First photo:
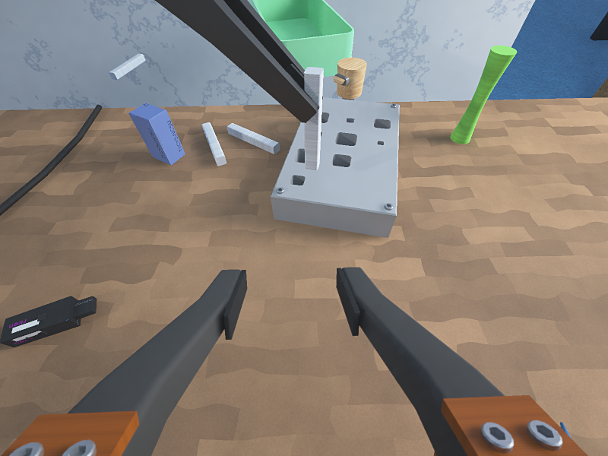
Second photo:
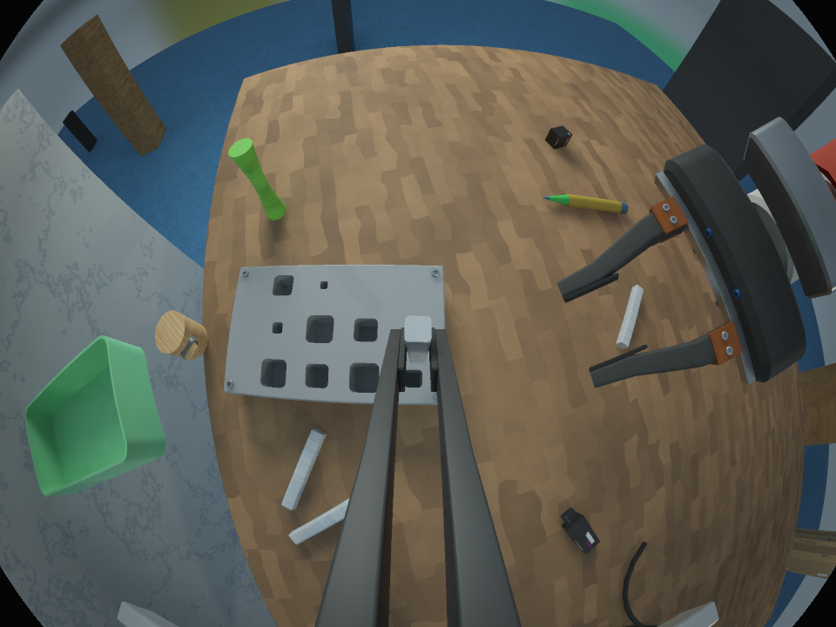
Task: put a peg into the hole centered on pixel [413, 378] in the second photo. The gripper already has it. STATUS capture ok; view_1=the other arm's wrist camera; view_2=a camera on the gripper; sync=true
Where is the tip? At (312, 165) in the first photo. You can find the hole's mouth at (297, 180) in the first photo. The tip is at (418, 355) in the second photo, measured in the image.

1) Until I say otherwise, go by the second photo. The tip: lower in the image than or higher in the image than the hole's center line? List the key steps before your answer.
Tip at (418, 355), hole at (413, 378)
Gap along the axis ≈ 16.4 mm
Pushed straight in, it lands at (416, 359)
Its miss has a component of 19.0 px toward the top of the picture
Scale that way ≈ 1.78 px/mm
Offset = 19.0 / 1.78 = 10.7 mm
=> Higher

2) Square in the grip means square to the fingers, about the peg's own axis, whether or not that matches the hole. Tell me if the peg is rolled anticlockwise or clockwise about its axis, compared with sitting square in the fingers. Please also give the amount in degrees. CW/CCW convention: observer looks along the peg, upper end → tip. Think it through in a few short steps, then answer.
Across its tip, its midline runs from (409, 355) to (426, 355)
Square in the fingers, that would run from (409, 355) to (426, 355)
So it's rolled about 0°
=> 0 degrees

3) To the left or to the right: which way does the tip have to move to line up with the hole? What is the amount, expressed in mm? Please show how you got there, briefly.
Tip at (418, 355), hole at (413, 378)
Gap along the axis ≈ 16.4 mm
Pushed straight in, it lands at (416, 359)
Its miss has a component of 3.2 px to the right
Scale that way ≈ 1.8 px/mm
Offset = 3.2 / 1.8 = 1.8 mm
=> Left, 1.8 mm

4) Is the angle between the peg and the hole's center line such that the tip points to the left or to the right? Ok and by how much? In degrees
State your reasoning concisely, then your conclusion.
Tip at (418, 355)
50 mm back along its center line: (418, 333)
If it were straight, that would be at (424, 333)
The difference has a component of 7.0 px to the left
At about 2.89 px/mm, that's 7.0 / 2.89 = 2.4 mm
Its upper end leans asin(2.4 / 50) = 3° that way, so its tip points to the right
=> Right, 3 degrees
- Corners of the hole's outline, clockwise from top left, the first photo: (292, 174), (305, 176), (302, 185), (289, 183)
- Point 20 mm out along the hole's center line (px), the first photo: (296, 157)
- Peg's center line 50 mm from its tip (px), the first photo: (313, 86)
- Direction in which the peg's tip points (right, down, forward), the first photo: [0.01, 0.65, 0.76]
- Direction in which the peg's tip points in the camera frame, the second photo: [0.00, 0.28, 0.96]
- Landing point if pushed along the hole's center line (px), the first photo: (312, 184)

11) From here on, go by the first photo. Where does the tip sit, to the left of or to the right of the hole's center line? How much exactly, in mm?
Right, 10.0 mm

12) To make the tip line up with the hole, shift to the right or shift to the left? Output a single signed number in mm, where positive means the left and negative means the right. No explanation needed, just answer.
10.0
